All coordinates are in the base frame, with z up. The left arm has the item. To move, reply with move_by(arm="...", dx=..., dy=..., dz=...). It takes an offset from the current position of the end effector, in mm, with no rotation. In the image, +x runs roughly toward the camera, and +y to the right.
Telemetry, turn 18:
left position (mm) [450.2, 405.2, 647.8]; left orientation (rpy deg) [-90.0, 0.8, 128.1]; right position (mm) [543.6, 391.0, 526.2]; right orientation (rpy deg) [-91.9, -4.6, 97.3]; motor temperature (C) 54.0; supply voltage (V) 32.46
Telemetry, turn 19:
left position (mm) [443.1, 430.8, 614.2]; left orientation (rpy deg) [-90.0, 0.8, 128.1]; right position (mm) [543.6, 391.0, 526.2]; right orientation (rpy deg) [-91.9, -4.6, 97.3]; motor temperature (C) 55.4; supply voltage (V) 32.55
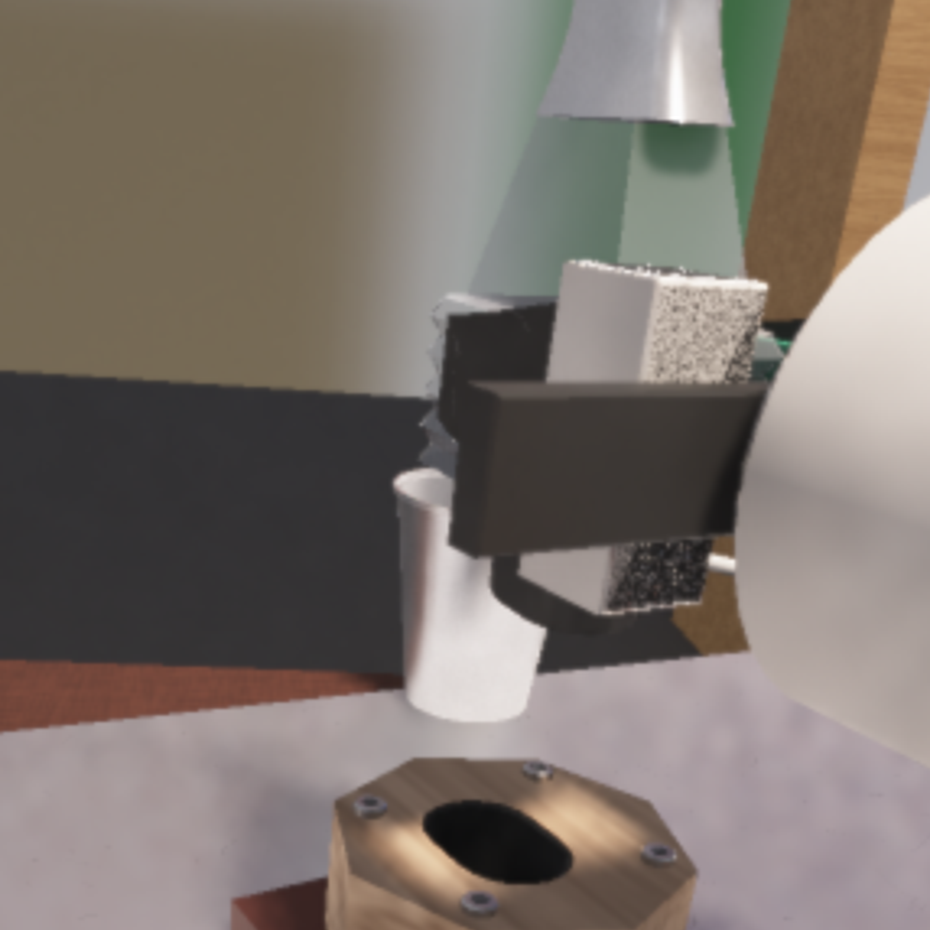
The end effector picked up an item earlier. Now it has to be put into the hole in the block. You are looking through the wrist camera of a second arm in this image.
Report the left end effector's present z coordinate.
614.2
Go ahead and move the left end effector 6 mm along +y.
move_by(arm="left", dx=0.0, dy=6.0, dz=0.0)
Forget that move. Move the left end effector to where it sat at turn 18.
move_by(arm="left", dx=7.1, dy=-25.6, dz=33.6)
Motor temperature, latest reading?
55.4 C
